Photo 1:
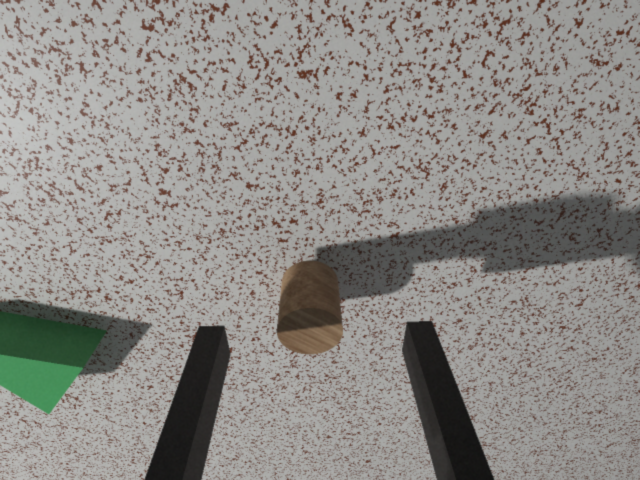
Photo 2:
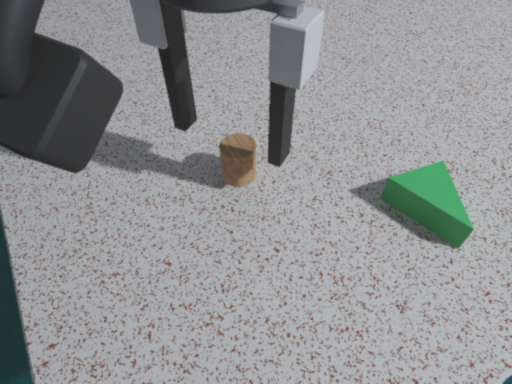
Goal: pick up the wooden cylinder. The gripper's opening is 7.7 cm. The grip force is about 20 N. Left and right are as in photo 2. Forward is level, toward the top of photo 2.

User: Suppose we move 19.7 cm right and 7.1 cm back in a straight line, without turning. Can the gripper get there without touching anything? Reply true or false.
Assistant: true
